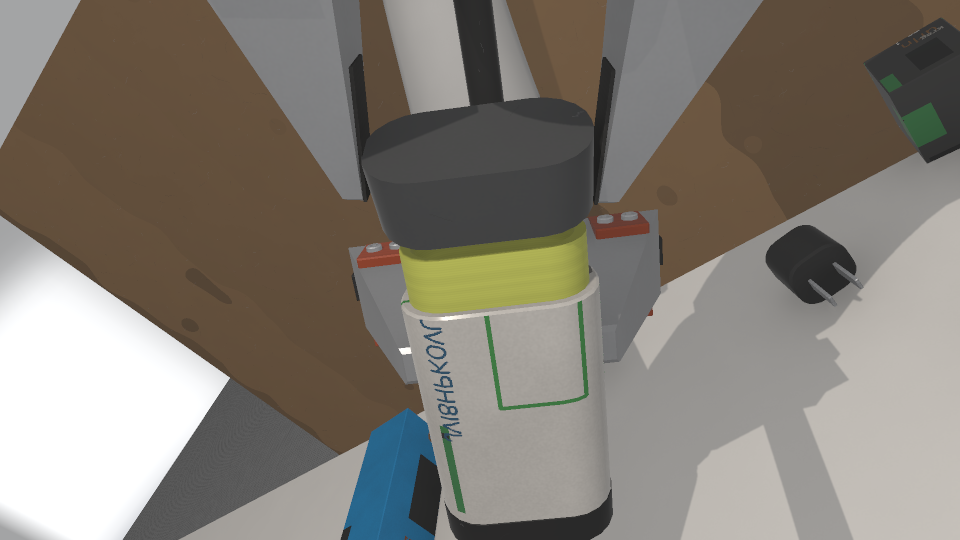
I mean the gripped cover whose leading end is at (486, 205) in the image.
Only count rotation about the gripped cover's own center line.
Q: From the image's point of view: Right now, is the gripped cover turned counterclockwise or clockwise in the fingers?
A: counterclockwise
